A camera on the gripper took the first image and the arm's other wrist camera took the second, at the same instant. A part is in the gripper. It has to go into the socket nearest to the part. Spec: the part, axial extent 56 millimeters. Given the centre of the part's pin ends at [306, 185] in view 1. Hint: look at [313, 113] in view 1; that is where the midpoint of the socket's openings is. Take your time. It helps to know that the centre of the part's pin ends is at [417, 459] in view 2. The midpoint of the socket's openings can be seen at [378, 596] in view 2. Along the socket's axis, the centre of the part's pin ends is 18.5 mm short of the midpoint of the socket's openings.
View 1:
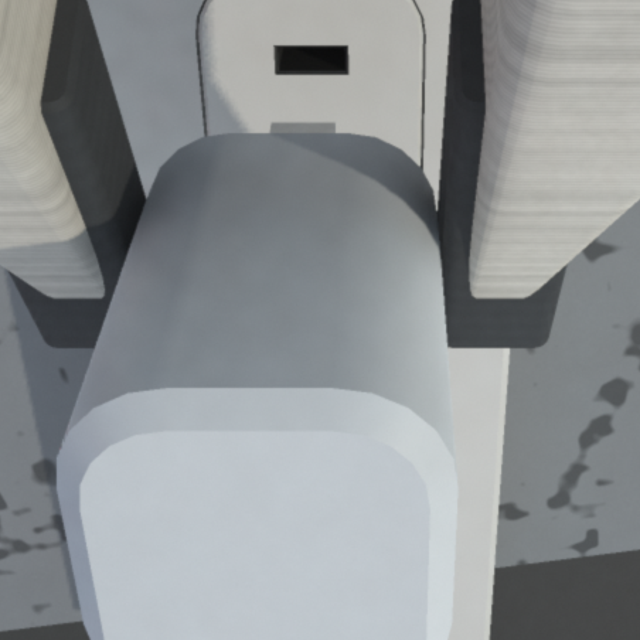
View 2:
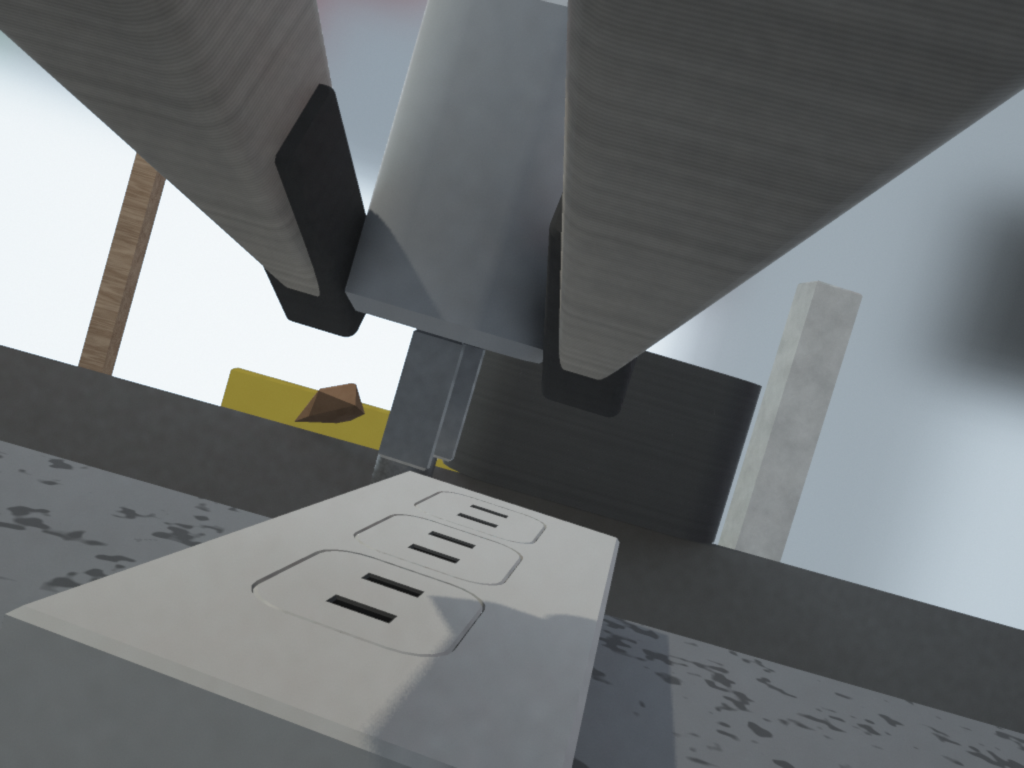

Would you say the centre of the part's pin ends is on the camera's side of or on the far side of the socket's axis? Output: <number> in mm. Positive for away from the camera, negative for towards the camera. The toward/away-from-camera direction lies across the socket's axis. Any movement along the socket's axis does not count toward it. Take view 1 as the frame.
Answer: 0.0
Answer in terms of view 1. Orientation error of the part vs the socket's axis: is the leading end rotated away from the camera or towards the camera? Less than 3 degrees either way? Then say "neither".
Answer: neither
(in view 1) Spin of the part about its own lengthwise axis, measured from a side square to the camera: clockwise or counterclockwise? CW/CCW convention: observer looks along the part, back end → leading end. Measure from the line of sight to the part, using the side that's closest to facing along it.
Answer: counterclockwise
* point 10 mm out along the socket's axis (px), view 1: [309, 150]
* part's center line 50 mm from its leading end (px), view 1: [268, 513]
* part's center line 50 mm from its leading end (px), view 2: [527, 79]
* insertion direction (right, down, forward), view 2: [-0.28, 0.96, 0.04]
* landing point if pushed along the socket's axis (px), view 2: [377, 595]
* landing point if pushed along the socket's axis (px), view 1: [314, 113]
